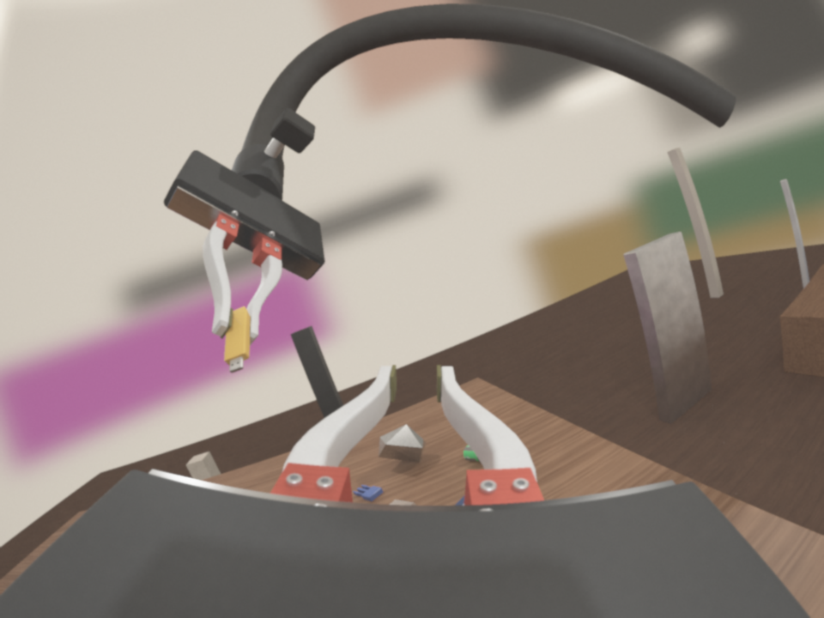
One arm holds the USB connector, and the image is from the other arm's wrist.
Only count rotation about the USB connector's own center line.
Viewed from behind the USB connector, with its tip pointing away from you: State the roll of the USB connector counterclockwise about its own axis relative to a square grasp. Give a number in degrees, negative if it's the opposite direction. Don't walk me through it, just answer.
31.3

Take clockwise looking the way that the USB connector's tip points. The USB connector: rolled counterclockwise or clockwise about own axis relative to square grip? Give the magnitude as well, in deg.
31.3° counterclockwise

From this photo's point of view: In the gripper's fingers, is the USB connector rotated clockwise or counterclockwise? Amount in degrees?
31.3° clockwise

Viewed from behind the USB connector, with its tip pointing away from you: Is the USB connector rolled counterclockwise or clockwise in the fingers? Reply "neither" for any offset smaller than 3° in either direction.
counterclockwise
